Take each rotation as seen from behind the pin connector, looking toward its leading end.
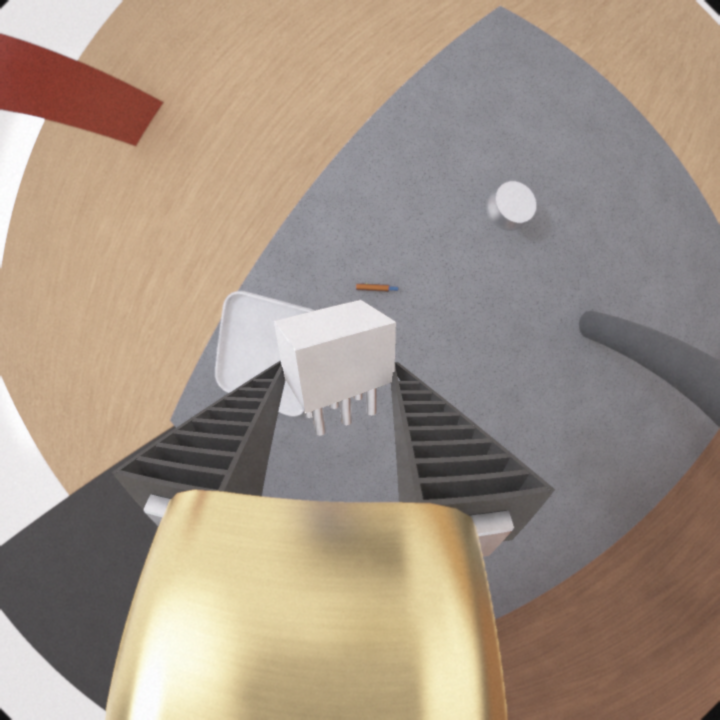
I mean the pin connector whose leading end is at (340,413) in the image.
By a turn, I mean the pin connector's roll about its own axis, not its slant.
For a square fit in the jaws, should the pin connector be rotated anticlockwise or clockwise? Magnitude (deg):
29° clockwise

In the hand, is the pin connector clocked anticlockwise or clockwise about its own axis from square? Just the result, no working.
Anticlockwise
